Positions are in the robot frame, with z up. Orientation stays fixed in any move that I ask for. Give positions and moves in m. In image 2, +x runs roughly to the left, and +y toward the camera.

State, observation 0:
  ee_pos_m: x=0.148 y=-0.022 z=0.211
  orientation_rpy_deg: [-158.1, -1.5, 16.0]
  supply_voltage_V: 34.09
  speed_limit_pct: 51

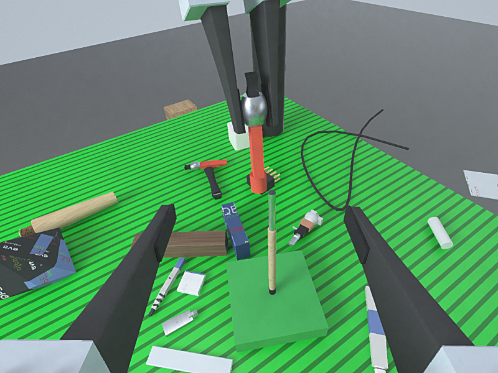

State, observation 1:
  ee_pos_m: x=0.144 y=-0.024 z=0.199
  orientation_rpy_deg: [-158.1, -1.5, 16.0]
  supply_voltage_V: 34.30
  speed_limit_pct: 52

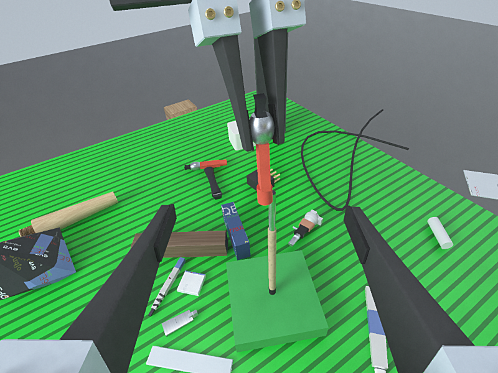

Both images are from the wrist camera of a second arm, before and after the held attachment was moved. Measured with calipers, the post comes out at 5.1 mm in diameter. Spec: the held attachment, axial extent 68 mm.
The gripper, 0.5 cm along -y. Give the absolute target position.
x=0.144 y=-0.029 z=0.199
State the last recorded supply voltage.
34.30 V
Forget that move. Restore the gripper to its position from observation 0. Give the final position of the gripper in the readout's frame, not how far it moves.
x=0.148 y=-0.022 z=0.211
